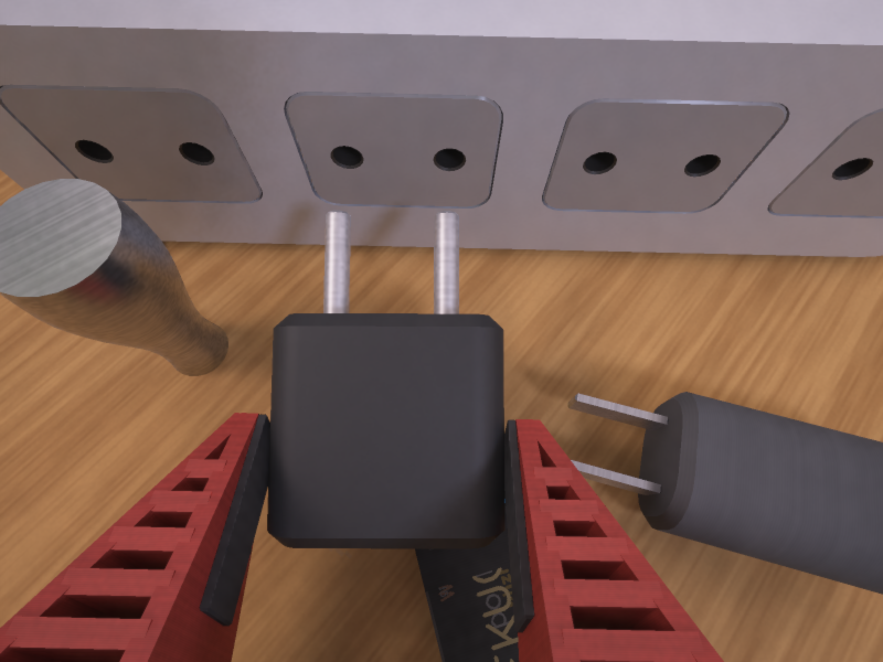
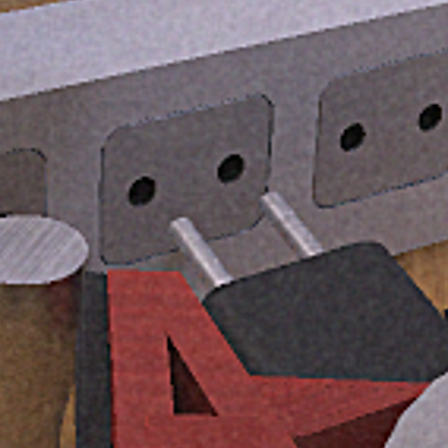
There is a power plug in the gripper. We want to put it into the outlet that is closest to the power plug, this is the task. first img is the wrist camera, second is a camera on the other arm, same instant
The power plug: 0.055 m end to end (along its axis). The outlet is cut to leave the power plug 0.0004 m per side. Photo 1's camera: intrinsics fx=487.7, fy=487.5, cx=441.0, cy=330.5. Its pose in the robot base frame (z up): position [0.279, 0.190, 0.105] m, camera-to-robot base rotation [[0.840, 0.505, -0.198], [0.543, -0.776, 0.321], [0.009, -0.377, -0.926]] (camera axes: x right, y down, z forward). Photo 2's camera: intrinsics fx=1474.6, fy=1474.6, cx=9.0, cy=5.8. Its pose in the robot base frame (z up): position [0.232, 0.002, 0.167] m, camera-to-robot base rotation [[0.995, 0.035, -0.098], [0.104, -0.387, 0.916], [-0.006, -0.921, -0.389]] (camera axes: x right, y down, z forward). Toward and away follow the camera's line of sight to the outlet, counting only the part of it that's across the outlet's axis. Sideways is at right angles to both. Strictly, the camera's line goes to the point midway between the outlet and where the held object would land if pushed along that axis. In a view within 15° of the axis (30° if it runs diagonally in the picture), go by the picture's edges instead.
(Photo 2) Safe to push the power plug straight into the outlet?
No. Swing the power plug's back end 11° up in the image and 13° towards the camera, pivoting on its tip. Then guide it straight in.
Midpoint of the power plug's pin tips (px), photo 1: (392, 213)
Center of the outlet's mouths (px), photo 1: (398, 158)
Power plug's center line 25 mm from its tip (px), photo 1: (390, 356)
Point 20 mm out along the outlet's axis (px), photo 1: (392, 252)
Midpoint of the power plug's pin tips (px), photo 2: (223, 211)
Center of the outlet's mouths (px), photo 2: (187, 180)
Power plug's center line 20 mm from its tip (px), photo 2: (286, 295)
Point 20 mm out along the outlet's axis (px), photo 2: (249, 232)
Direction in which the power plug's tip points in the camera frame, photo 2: [-0.43, -0.61, 0.67]
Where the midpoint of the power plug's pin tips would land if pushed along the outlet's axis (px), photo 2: (185, 180)
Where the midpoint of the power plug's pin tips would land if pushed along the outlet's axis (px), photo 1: (396, 158)
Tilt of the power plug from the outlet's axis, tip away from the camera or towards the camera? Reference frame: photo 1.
Towards
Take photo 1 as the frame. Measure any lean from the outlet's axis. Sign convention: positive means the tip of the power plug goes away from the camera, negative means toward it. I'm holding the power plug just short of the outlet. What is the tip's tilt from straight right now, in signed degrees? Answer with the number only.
-17
